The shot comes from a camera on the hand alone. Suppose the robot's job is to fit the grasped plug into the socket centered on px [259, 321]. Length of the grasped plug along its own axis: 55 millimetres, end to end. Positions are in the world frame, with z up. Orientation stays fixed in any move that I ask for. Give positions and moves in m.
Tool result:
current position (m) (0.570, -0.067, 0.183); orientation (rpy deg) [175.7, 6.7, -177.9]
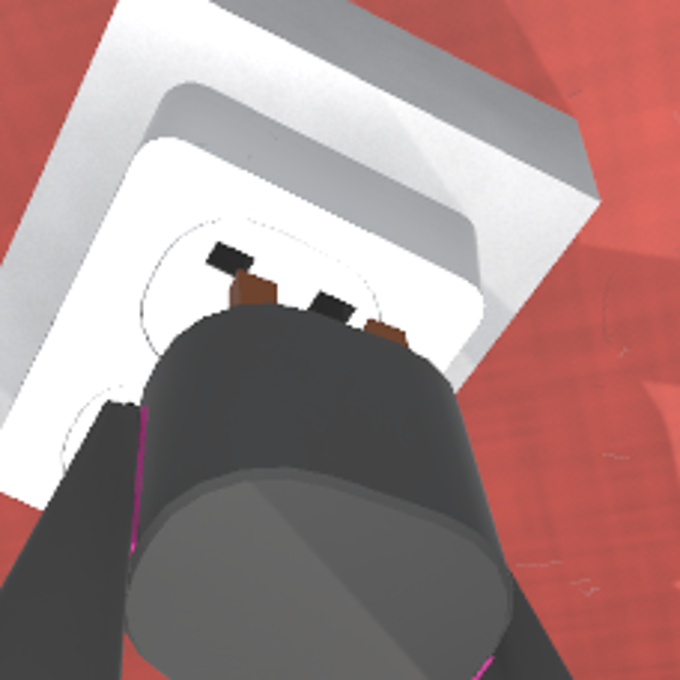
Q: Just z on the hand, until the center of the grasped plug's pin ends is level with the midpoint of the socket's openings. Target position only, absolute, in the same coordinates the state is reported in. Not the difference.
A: (0.570, -0.067, 0.141)
